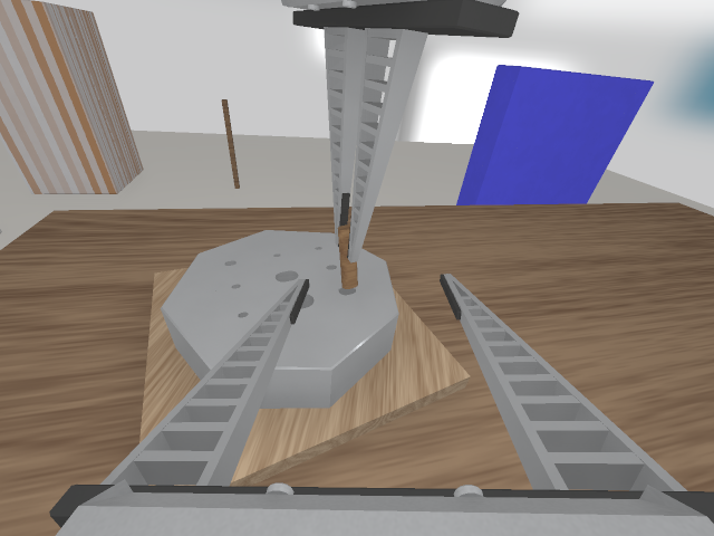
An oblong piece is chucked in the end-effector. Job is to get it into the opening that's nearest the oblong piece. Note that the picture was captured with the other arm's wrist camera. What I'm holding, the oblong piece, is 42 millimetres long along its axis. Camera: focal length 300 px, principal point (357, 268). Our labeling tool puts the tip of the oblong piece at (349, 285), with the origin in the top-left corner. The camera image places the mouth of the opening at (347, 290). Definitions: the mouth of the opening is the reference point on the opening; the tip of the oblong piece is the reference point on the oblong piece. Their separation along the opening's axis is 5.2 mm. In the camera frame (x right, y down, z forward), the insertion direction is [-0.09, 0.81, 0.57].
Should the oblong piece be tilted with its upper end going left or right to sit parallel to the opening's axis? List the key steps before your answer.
Lower end at (349, 285)
30 mm back along its center line: (347, 244)
If it were straight, that would be at (353, 247)
The difference has a component of 6.0 px left
At about 1.59 px/mm, that's 6.0 / 1.59 = 3.8 mm
Its upper end leans asin(3.8 / 30) = 7° that way, so its lower end points right
Final answer: Right

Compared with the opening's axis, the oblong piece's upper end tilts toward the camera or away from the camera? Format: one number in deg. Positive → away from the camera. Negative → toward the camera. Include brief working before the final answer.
If it were straight, the oblong piece would be seen about 52° from end-on
It's seen about 59° from end-on
Its upper end leans 59 - 52 = 7° away from the camera, so its lower end points toward the camera
Final answer: 7

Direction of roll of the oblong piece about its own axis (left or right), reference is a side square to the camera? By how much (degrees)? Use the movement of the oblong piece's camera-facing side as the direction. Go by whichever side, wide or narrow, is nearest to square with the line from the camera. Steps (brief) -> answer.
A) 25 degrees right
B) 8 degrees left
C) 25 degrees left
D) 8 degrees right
Across its lower end, its midline runs from (342, 287) to (357, 283)
Square to the camera, that would run from (341, 286) to (358, 285)
So it's rolled about 25° right
Final answer: A
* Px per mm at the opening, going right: 1.4
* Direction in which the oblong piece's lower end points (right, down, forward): [0.04, 0.88, 0.47]
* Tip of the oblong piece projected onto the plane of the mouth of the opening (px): (349, 291)
